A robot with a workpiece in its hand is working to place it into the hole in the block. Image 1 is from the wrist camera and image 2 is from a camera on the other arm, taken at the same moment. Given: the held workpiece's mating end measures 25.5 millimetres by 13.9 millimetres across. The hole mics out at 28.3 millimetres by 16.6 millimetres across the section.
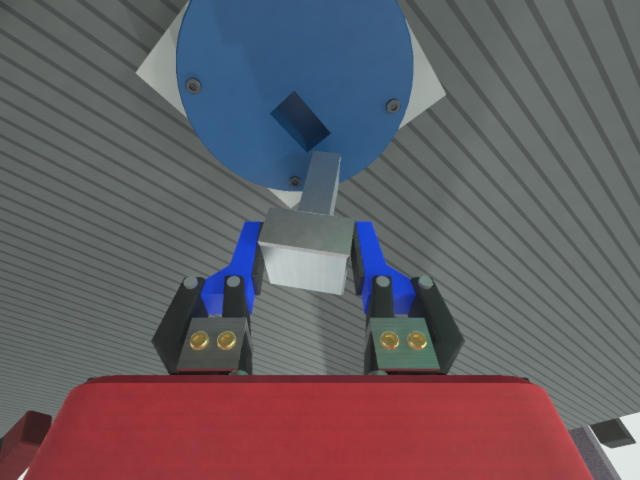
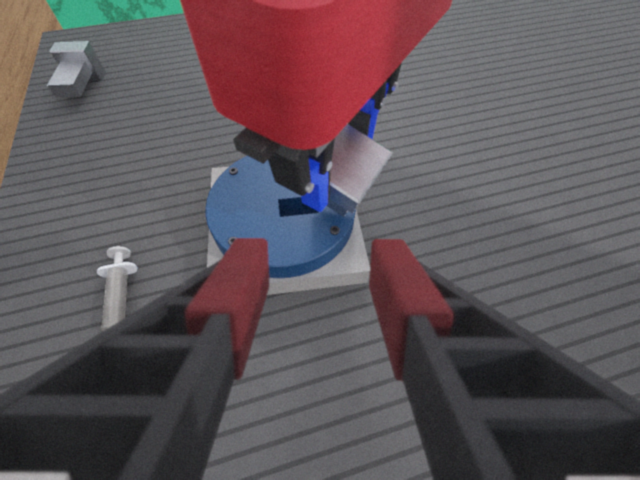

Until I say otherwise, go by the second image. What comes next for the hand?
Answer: Tilt the workpiece's tail end 4 degrees to the left and 18 degrees further from the camera, pivoting on its tip. Turn it 41 degrees anticlockwise, as seen from its tail end. Move the workpiece 25.7 mm to the left and 1.7 mm further from the camera. Then guide it straight in.
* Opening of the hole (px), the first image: [301, 123]
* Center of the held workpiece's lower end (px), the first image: [326, 170]
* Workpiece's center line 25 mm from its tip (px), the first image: [318, 206]
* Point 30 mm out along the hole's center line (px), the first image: [301, 151]
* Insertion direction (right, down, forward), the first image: [-0.03, -0.67, 0.75]
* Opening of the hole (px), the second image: [298, 206]
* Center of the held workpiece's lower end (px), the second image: [333, 199]
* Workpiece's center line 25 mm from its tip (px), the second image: [338, 185]
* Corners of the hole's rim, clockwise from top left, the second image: [277, 199], [315, 195], [318, 213], [279, 217]
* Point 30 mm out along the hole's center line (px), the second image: [295, 177]
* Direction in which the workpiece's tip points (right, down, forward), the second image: [-0.08, 0.24, 0.97]
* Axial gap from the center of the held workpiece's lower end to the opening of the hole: 8.7 mm
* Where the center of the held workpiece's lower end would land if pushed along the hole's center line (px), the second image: [333, 207]
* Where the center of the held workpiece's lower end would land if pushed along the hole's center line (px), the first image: [325, 162]

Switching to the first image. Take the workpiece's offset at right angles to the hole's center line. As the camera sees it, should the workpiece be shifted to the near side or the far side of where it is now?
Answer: the near side
